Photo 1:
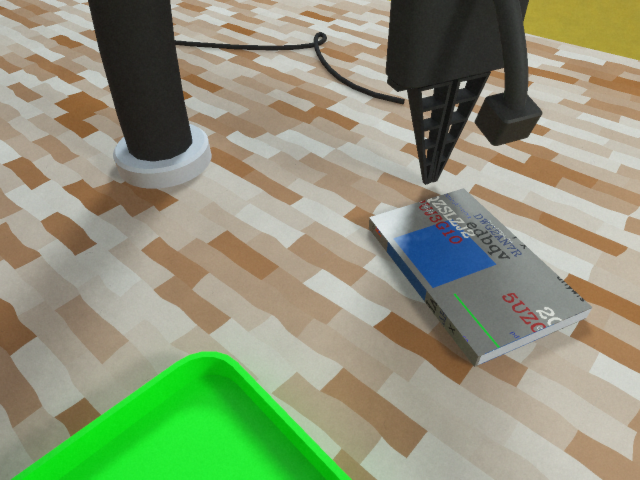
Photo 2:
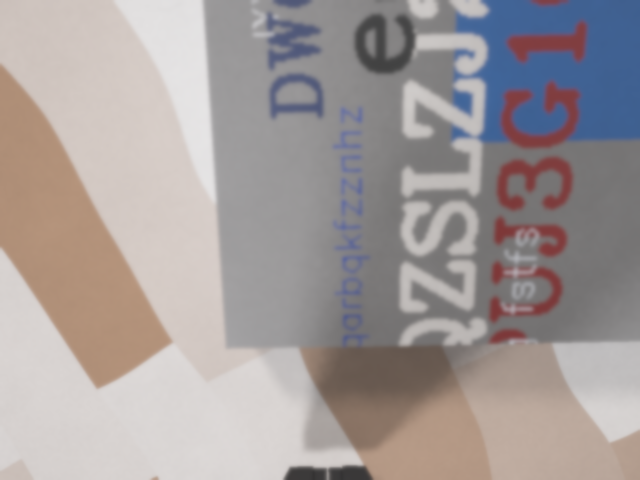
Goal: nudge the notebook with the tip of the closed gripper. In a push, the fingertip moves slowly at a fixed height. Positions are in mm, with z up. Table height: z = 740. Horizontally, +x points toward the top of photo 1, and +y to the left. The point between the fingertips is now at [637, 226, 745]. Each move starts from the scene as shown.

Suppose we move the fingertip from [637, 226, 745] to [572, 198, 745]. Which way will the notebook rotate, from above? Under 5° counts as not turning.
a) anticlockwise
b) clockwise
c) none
b

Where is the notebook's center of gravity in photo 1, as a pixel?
[468, 263]

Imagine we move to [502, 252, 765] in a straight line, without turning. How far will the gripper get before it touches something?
About 33 mm

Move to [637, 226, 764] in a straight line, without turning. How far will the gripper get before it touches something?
All the way
